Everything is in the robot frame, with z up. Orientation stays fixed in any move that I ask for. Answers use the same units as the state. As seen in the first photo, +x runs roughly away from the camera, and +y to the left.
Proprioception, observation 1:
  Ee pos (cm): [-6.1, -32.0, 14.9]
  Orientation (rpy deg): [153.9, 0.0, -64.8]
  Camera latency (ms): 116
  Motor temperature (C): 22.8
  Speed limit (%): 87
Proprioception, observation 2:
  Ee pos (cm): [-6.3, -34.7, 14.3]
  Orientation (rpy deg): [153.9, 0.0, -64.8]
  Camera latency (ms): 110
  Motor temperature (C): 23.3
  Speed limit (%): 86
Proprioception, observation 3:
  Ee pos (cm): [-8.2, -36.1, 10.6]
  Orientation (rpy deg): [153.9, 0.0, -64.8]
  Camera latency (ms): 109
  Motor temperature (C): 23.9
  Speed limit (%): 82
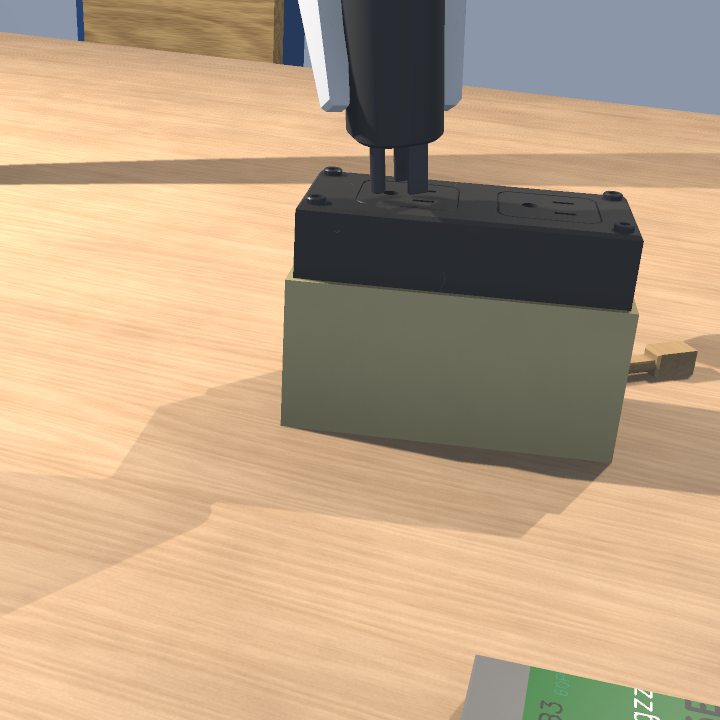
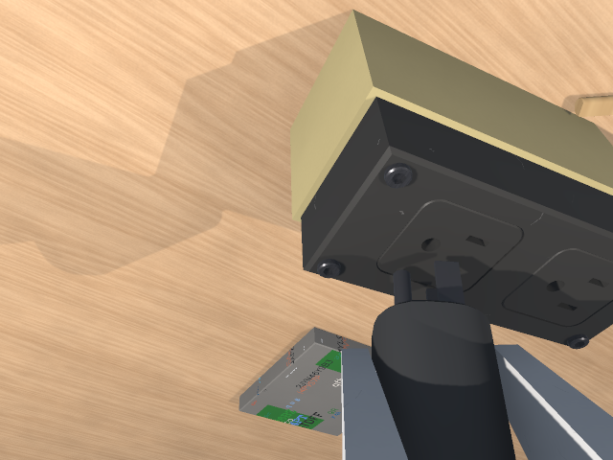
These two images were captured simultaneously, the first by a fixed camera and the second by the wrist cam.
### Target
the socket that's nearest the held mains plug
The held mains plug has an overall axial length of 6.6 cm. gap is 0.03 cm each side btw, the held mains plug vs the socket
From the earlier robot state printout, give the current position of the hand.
[-8.2, -36.1, 10.6]
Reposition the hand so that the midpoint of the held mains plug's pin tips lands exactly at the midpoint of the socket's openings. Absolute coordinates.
[-7.4, -36.5, 10.2]
